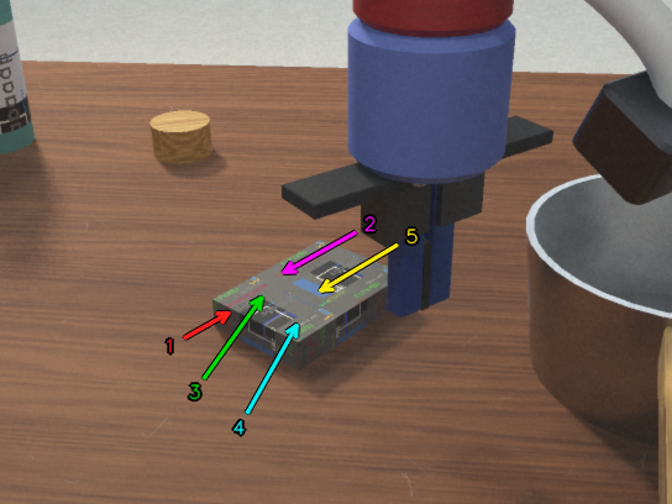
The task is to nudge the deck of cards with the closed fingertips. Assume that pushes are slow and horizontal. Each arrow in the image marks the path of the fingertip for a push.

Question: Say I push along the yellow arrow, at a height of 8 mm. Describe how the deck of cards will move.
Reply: It slides along with almost no turn.
